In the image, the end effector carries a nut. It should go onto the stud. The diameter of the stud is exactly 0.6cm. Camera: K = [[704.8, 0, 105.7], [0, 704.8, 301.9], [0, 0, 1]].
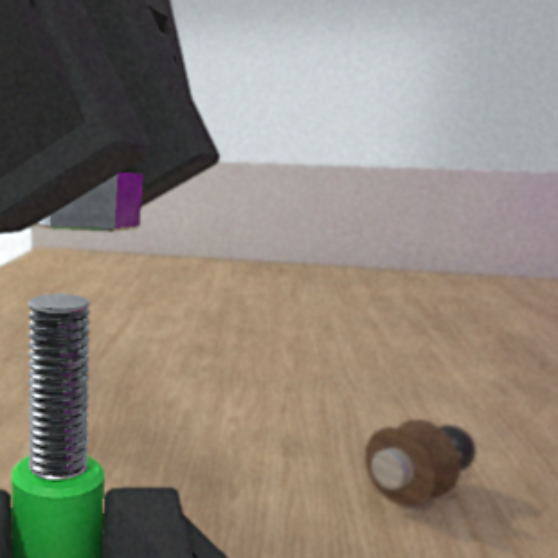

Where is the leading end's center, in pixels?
[80, 226]

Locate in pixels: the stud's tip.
[59, 300]

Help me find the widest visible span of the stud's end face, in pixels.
61 px

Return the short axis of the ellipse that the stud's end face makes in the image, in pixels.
16 px

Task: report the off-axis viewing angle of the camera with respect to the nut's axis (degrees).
86°

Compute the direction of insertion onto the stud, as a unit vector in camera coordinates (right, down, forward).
[-0.02, 0.97, 0.26]

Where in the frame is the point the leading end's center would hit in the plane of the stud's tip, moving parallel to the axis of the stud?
[79, 298]

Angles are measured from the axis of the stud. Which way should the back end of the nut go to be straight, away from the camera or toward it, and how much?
Toward the camera, 4 degrees.

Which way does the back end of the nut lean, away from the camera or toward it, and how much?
Away from the camera, 4 degrees.

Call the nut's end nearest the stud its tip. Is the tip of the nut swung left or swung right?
It's swung left.

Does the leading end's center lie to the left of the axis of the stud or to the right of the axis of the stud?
Right

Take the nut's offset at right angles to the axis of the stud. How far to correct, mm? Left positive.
1.9 mm
